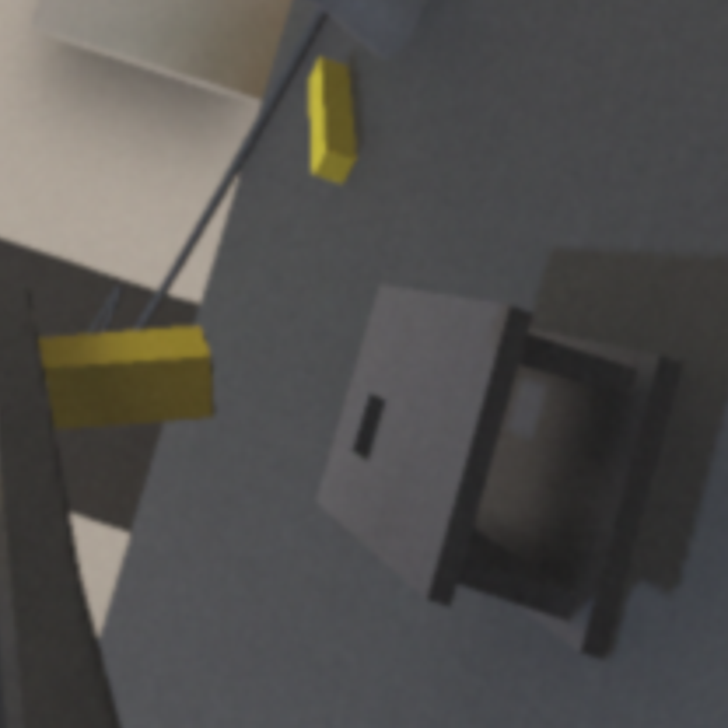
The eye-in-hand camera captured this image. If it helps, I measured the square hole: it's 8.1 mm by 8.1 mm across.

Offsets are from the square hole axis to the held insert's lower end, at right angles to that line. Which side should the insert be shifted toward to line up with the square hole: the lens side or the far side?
the far side
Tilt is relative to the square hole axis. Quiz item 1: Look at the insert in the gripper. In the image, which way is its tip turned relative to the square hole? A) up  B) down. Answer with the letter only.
A
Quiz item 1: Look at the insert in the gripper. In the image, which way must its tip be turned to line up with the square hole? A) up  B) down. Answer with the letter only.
B
